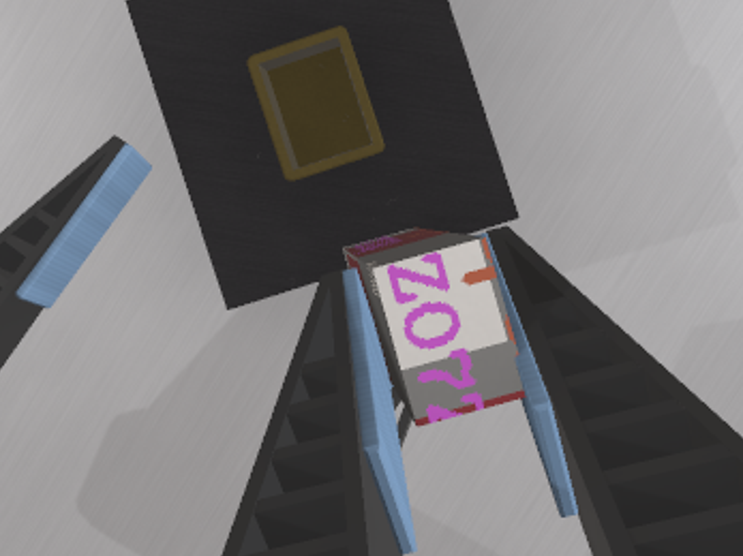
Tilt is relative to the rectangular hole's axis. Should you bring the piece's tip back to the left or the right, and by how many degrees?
The right, 3.7°
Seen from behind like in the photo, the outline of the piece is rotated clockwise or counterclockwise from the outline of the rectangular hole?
clockwise
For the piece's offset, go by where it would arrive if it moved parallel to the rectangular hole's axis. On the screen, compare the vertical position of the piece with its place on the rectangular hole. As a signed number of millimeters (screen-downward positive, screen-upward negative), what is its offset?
+33 mm
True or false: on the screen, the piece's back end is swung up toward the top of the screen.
True
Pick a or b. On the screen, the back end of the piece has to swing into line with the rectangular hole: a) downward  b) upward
a
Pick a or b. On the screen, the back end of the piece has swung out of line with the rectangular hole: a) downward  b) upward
b
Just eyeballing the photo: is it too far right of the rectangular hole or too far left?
It's too far right.
